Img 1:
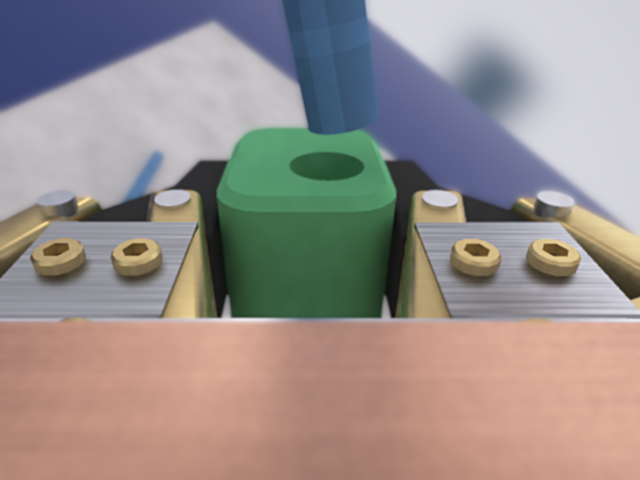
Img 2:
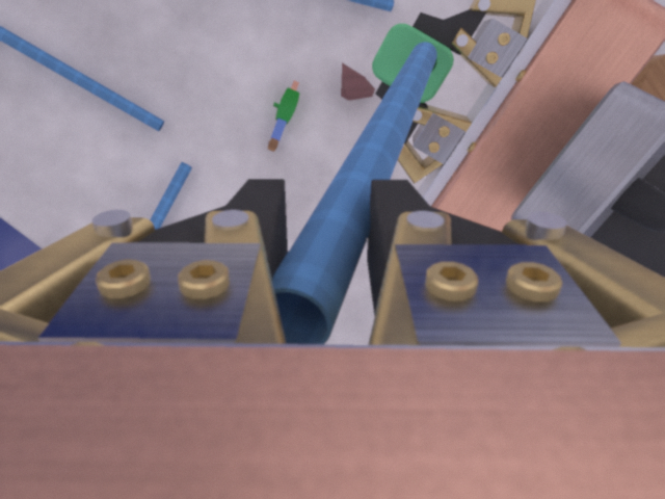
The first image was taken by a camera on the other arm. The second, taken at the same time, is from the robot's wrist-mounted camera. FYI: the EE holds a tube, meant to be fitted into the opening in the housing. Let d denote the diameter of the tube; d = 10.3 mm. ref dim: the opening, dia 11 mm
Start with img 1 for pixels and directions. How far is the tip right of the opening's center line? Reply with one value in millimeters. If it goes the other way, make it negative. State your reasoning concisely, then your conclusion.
Tip at (343, 121), opening at (326, 165)
Gap along the axis ≈ 6.1 mm
Pushed straight in, it lands at (341, 161)
Its miss has a component of 14.6 px right
Scale that way ≈ 6.8 px/mm
Offset = 14.6 / 6.8 = 2.1 mm
Final answer: 2.1
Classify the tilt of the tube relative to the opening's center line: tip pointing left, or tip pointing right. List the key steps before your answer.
Tip at (343, 121)
10 mm back along its center line: (331, 47)
If it were straight, that would be at (346, 45)
The difference has a component of 15.3 px left
At about 7.67 px/mm, that's 15.3 / 7.67 = 2.0 mm
Its rear end leans asin(2.0 / 10) = 12° that way, so its tip points right
Final answer: right
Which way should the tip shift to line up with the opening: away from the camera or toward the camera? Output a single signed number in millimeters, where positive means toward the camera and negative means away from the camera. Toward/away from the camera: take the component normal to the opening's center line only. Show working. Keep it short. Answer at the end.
Tip at (343, 121), opening at (326, 165)
Gap along the axis ≈ 6.1 mm
Pushed straight in, it lands at (341, 161)
Its miss has a component of 3.9 px away from the camera
Scale that way ≈ 2.58 px/mm
Offset = 3.9 / 2.58 = 1.5 mm
Final answer: 1.5
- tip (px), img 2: (424, 55)
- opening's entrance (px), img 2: (423, 61)
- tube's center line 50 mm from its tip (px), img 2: (408, 86)
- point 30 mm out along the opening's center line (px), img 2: (424, 64)
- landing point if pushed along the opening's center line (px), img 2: (423, 55)
